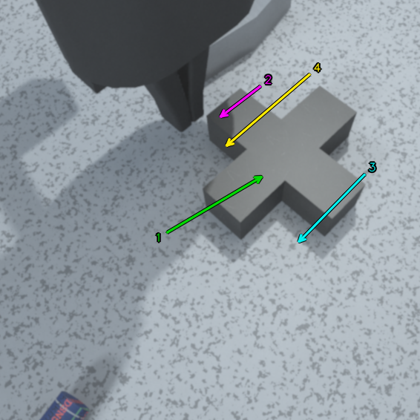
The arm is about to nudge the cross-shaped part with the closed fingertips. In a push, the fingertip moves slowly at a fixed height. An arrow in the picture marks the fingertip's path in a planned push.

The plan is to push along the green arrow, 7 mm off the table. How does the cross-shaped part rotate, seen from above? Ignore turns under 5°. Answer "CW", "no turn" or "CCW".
no turn
